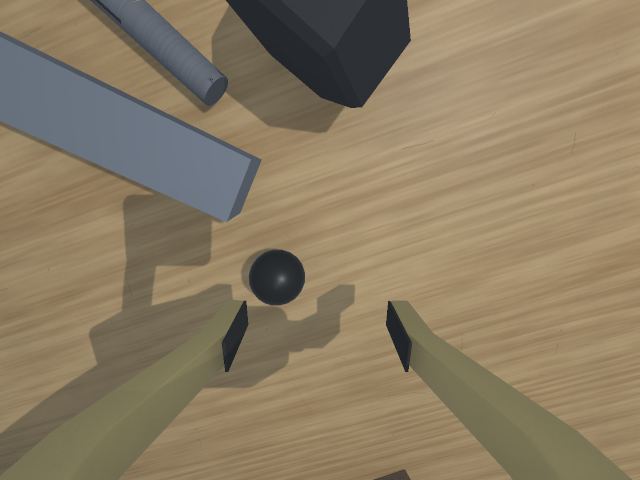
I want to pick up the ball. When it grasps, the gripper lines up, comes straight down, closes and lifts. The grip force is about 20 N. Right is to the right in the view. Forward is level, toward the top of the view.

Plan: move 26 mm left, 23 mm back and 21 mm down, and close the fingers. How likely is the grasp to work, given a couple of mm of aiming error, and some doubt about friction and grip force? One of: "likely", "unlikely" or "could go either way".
unlikely

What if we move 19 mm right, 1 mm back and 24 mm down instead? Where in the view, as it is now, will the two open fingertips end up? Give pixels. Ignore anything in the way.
[292, 290] and [408, 290]

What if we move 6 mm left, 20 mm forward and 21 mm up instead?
[212, 295] and [389, 296]
